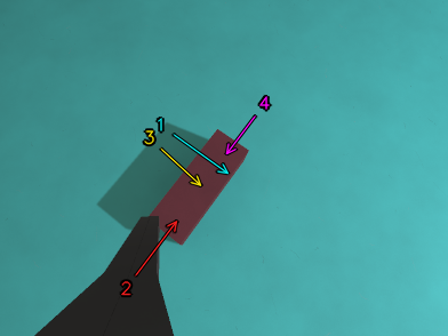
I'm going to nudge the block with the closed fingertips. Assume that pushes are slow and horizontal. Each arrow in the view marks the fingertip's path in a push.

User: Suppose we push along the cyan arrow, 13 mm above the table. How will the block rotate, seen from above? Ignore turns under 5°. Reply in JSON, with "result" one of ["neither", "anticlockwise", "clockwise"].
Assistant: {"result": "clockwise"}
